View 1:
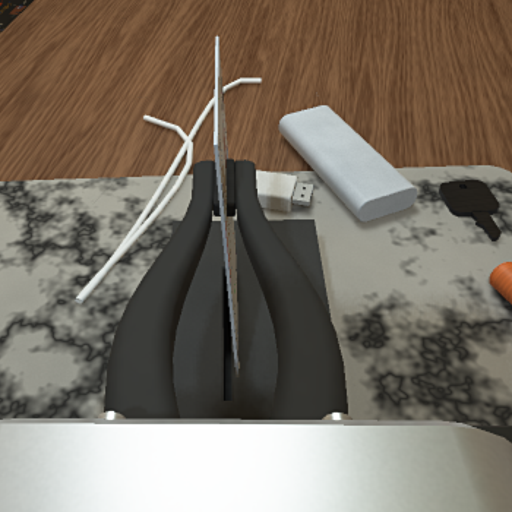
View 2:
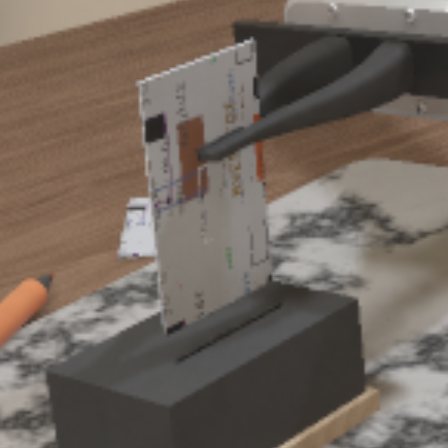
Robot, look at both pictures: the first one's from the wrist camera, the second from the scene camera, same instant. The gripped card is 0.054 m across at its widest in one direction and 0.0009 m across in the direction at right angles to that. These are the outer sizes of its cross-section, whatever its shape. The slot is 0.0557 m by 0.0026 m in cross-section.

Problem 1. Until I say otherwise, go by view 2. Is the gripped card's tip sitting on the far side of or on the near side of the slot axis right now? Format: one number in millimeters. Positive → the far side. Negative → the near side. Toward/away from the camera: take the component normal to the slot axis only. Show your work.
View 2: lower end at (219, 307), slot at (231, 331)
View 1: lower end at (236, 308), slot at (227, 327)
Let g be the gap along the axis, d the offset away from view 2's camera, and s the offset to the right in view 2
s ≈ -2.9 mm
In view 2 it looks 8.3 mm out along the axis: 0.92 g + 0.39 d = 8.3
In view 1 it looks 6.1 mm out along the axis: 0.63 g - 0.56 d - 0.53 s = 6.1
Solving: g = 8.4 mm, d = 1.4 mm
Answer: 1.4
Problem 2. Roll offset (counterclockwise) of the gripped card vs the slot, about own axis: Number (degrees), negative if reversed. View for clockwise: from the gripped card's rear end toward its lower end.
0
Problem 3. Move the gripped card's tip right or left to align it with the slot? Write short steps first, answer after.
Lower end at (219, 307), slot at (231, 331)
Gap along the axis ≈ 8.4 mm
Pushed straight in, it lands at (222, 330)
Its miss has a component of 8.5 px left
Scale that way ≈ 2.94 px/mm
Offset = 8.5 / 2.94 = 2.9 mm
Answer: right
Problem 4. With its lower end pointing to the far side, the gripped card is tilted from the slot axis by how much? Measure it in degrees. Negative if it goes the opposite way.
2
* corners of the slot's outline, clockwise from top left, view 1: (223, 267), (230, 267), (232, 400), (223, 400)
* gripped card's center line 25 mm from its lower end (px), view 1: (231, 254)
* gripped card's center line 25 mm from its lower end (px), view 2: (213, 239)
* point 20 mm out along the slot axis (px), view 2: (224, 276)
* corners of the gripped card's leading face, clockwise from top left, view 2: (167, 334), (267, 281), (269, 282), (169, 335)
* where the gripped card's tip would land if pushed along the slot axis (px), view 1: (236, 324)
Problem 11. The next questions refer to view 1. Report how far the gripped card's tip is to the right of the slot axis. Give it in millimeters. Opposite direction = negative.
3.1
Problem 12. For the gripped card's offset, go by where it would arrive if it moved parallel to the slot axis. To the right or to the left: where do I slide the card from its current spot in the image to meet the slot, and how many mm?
To the left, 3.1 mm
